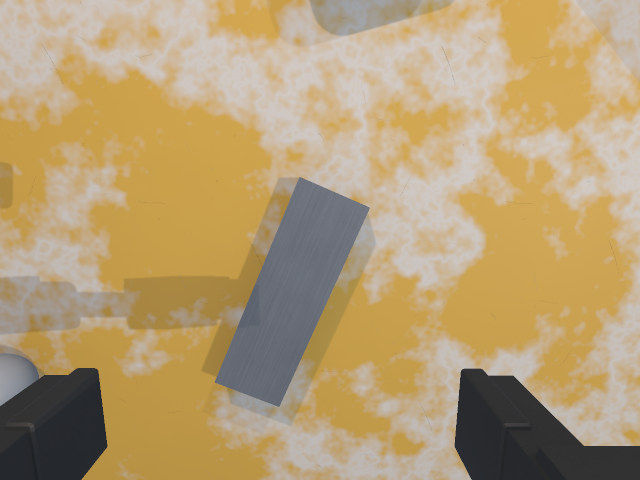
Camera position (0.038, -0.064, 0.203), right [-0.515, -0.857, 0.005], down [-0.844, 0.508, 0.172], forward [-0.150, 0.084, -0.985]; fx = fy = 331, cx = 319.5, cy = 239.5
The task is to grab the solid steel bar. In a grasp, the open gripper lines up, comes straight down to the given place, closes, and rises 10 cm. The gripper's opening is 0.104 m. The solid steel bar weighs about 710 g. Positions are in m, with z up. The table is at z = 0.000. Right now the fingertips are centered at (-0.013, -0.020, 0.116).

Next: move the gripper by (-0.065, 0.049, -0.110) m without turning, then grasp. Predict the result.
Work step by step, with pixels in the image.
Open fingertips: (210, 407) and (366, 407)
Their height above the table: 0.006 m
Way in: clear.
The fingers overlap it by 0.009 m from their tips.
They meet a corner or a slope.
That's too steep for friction to hold.
Answer: It slips out as the fingers close.

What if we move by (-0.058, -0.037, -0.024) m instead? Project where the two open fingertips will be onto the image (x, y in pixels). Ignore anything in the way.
(314, 436) and (583, 436)

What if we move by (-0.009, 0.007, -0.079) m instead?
(197, 327) and (391, 327)

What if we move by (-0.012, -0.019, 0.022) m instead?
(143, 475) and (595, 475)

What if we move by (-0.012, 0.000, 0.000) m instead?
(127, 438) and (474, 438)

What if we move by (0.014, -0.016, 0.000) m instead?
(119, 343) and (485, 344)

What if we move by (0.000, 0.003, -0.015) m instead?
(126, 382) and (430, 382)

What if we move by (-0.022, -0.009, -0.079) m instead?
(237, 332) and (430, 333)

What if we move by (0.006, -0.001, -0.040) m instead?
(158, 330) and (411, 330)
